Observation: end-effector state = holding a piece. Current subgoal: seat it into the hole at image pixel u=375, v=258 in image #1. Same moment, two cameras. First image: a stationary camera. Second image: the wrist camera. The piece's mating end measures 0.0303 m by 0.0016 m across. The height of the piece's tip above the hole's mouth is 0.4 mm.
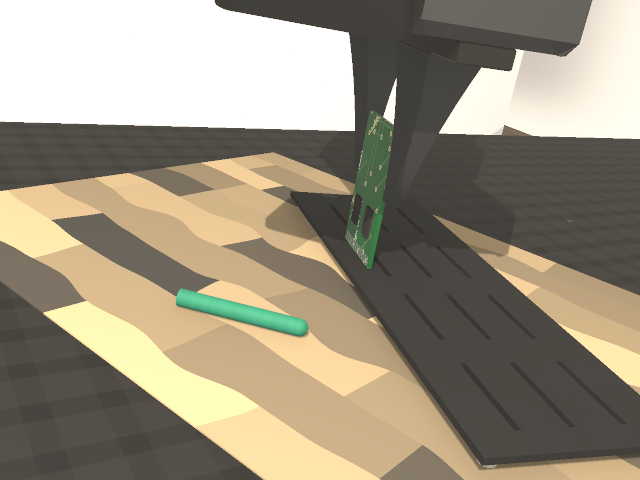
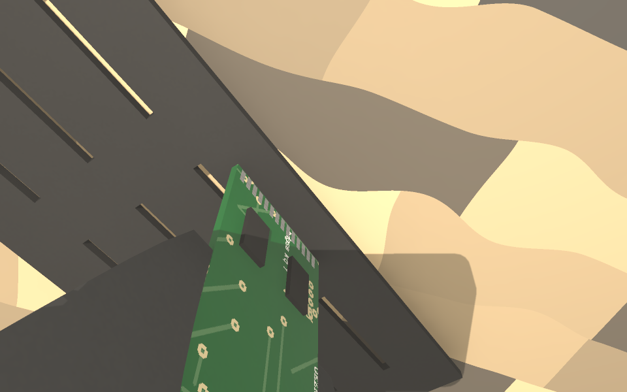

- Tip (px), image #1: (357, 252)
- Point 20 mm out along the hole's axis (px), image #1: (385, 210)
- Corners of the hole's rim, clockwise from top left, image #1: (359, 242), (364, 242), (392, 276), (387, 276)
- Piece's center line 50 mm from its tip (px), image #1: (383, 126)
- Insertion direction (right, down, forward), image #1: [-0.16, 0.92, 0.37]
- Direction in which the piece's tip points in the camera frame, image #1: [-0.17, 0.92, 0.35]
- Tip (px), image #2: (278, 217)
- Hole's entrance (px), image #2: (245, 217)
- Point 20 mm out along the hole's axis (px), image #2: (230, 279)
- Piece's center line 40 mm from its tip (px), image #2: (258, 374)
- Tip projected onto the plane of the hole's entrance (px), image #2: (278, 216)
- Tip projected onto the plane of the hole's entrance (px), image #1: (357, 253)

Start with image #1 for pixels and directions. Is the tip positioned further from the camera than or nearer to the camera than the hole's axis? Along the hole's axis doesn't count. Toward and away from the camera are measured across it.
Further

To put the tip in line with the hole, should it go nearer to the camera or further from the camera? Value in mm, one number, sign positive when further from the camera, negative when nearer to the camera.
-1

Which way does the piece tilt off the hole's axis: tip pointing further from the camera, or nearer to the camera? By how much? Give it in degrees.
Nearer, 1 deg

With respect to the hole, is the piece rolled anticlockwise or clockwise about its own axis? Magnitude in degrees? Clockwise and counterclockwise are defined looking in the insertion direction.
Clockwise, 3 deg

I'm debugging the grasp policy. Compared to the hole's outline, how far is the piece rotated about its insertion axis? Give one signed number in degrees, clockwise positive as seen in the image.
3°

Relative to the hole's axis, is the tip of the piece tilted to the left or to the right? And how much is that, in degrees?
0 deg

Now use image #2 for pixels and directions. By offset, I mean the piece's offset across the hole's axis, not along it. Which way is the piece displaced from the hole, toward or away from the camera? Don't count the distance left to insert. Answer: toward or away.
toward

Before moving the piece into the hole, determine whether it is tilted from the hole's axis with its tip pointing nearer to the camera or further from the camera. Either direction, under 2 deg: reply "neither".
neither

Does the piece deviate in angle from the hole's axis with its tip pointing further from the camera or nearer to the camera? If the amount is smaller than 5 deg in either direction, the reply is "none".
none
